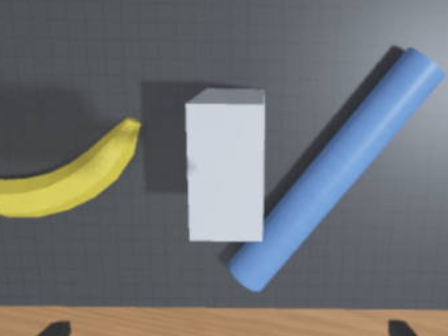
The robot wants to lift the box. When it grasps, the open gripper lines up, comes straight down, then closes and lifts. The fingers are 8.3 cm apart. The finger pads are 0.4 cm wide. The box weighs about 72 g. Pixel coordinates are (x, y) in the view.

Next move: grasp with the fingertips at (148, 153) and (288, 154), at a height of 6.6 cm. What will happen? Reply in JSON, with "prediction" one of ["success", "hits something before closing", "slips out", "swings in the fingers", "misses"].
{"prediction": "success"}
